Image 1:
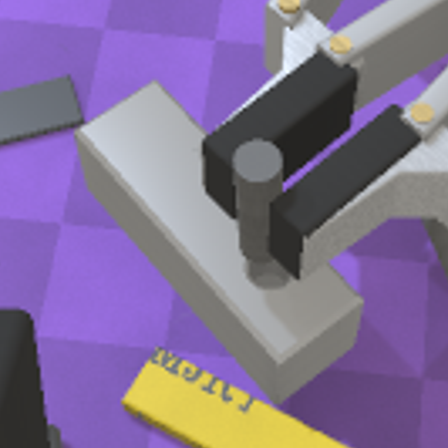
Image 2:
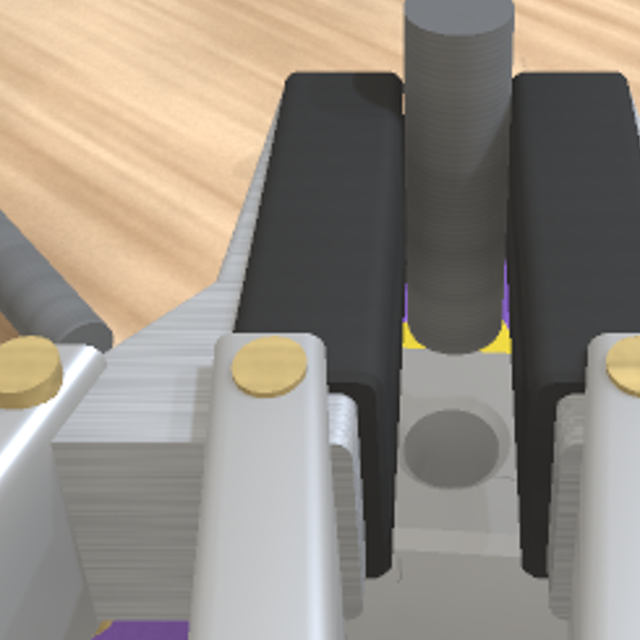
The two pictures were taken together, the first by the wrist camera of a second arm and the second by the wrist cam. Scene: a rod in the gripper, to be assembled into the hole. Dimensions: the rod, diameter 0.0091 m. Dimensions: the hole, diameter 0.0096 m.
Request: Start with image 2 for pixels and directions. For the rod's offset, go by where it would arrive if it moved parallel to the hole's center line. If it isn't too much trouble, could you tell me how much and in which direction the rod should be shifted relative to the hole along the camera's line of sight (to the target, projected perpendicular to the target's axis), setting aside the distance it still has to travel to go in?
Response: 2.9 mm toward the camera

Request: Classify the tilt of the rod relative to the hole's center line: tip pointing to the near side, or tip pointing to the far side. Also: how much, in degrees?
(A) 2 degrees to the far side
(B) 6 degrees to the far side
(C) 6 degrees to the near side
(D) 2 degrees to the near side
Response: D

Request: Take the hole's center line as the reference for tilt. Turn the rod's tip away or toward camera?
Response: away
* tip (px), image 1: (260, 244)
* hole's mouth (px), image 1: (270, 266)
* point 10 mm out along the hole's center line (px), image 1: (271, 246)
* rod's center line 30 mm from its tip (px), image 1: (258, 172)
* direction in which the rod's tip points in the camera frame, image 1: [0.01, 0.43, 0.90]
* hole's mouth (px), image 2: (451, 440)
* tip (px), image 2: (454, 320)
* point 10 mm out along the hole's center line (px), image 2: (451, 370)
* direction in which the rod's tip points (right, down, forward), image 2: [-0.01, 0.86, 0.51]
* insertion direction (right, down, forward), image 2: [0.00, 0.85, 0.53]
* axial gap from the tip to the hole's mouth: 13.7 mm
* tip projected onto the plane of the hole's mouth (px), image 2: (455, 417)
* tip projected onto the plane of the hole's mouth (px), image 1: (259, 273)
